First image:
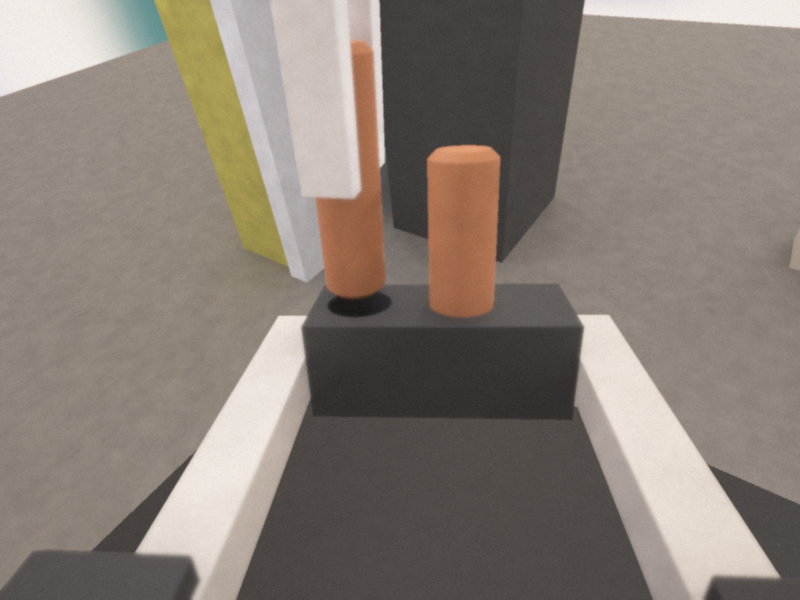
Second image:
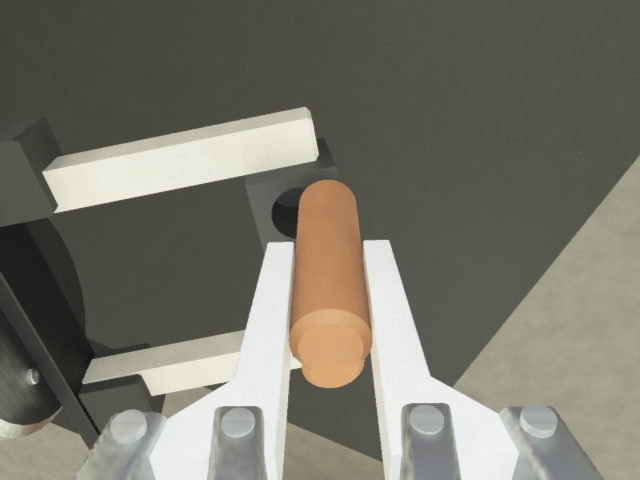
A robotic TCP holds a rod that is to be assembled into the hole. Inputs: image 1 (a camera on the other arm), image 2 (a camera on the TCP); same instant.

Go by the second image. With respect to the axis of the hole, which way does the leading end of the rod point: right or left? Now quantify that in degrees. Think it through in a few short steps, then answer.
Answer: Leading end at (327, 202)
50 mm back along its center line: (330, 321)
If it were straight, that would be at (363, 311)
The difference has a component of 34.7 px left
At about 5.14 px/mm, that's 34.7 / 5.14 = 6.8 mm
Its tail end leans asin(6.8 / 50) = 8° that way, so its leading end points right
Answer: 8 degrees right
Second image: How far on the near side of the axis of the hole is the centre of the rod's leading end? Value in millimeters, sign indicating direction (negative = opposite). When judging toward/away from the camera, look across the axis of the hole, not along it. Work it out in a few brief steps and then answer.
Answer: The second image: leading end at (327, 202), hole at (300, 213)
The first image: leading end at (356, 287), hole at (359, 303)
Let g be the gap along the axis, d the offset away from the second image's camera, and s the offset to the right in the second image
s ≈ 8.2 mm
In the second image it looks -1.4 mm out along the axis: 0.45 g + 0.89 d - 0.06 s = -1.4
In the first image it looks 4.3 mm out along the axis: 0.91 g - 0.05 d + 0.4 s = 4.3
Solving: g = 1.0 mm, d = -1.5 mm
Answer: 1.5
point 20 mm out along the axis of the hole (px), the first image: (353, 225)
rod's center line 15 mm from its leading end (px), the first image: (351, 235)
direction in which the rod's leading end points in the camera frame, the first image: [0.03, 0.85, 0.52]
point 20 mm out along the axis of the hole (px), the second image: (307, 249)
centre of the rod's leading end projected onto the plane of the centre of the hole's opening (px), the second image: (327, 201)
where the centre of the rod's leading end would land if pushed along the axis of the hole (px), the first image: (356, 290)
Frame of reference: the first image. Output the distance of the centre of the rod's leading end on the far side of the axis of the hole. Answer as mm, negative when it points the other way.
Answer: 8.3
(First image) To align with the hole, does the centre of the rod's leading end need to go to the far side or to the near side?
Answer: near side
